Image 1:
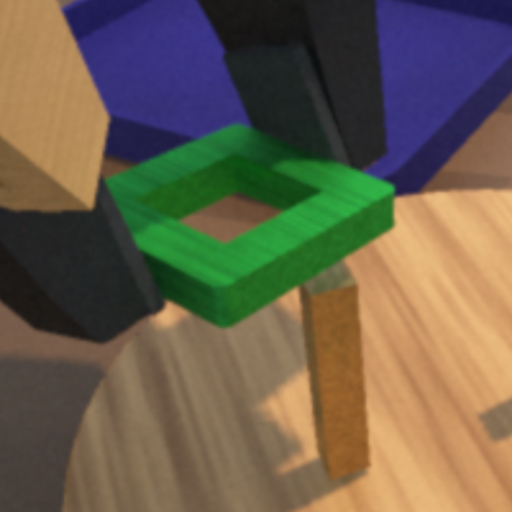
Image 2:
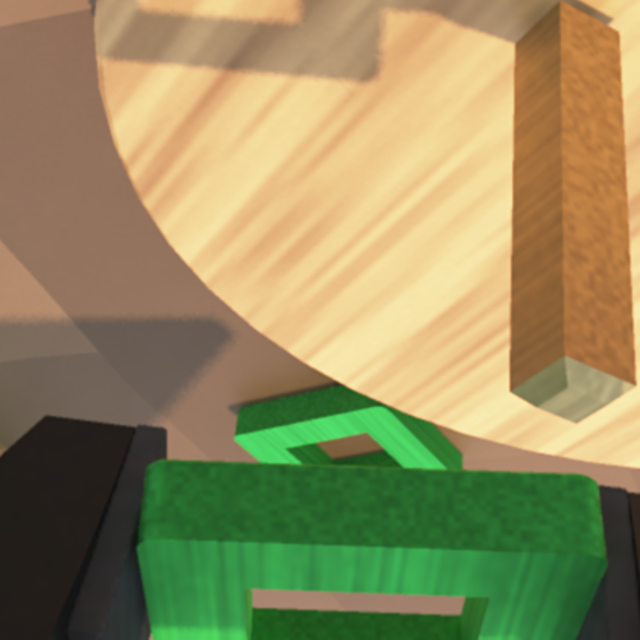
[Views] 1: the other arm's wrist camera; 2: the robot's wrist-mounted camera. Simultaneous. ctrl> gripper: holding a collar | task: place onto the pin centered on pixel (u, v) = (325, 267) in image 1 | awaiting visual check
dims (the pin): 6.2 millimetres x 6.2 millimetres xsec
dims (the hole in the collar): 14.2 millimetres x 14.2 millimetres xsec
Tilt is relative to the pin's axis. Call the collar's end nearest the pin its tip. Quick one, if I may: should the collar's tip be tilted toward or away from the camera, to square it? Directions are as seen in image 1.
Away

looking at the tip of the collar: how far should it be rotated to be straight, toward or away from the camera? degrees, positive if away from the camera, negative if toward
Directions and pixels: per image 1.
+4°

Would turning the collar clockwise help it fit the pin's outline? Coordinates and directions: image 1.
Yes.

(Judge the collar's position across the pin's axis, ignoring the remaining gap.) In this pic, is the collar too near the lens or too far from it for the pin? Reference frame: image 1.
Too near

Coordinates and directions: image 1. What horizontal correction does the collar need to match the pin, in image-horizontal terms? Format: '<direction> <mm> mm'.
right 10.1 mm

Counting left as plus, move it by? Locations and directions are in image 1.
-10.1 mm

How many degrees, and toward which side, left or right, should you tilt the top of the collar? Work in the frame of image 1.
2 degrees, left

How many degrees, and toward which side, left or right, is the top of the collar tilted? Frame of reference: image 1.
2 degrees, right
